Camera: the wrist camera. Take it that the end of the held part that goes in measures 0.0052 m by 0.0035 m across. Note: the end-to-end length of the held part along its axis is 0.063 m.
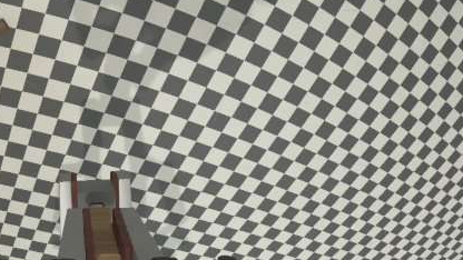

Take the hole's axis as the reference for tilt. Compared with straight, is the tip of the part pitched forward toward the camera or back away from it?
The tip is pitched back away from the camera.
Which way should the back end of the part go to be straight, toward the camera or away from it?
Away from the camera, by 2°.
